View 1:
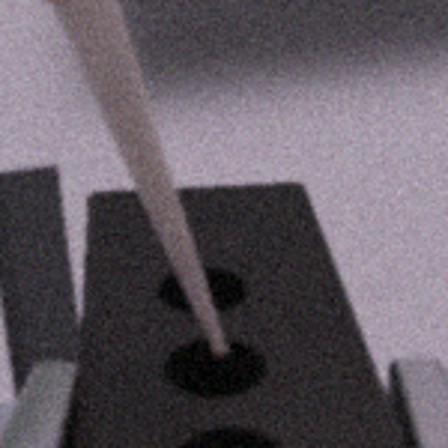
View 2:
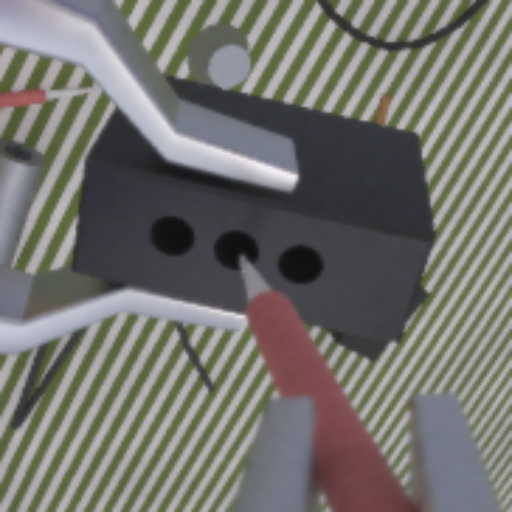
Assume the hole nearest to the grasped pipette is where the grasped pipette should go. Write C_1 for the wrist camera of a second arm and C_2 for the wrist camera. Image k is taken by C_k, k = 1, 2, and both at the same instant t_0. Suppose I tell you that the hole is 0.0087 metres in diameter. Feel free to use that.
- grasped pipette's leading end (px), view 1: (221, 351)
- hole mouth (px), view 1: (214, 366)
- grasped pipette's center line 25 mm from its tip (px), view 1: (115, 82)
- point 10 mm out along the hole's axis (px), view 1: (213, 267)
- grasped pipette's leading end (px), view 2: (241, 257)
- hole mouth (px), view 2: (236, 250)
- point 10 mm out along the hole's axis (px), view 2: (230, 279)
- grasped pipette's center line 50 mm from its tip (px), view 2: (287, 349)
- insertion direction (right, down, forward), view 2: [-0.03, -0.41, 0.91]
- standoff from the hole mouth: 0.7 mm
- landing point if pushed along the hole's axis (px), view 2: (241, 255)
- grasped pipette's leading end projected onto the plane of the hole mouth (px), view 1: (221, 358)
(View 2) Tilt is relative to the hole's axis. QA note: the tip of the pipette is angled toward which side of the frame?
Left
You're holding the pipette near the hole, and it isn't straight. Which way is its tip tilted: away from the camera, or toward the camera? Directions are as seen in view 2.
away
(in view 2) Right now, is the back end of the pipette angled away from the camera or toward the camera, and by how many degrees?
Toward the camera, 18 degrees
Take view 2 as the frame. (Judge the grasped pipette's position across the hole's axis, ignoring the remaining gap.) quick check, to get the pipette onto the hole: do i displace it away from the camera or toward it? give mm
toward the camera, 0.7 mm
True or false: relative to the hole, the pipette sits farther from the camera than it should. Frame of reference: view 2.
True
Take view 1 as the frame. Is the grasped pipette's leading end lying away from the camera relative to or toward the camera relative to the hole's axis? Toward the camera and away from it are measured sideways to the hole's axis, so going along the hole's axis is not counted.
away
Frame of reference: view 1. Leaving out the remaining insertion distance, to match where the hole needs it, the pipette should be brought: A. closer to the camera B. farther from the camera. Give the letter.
A
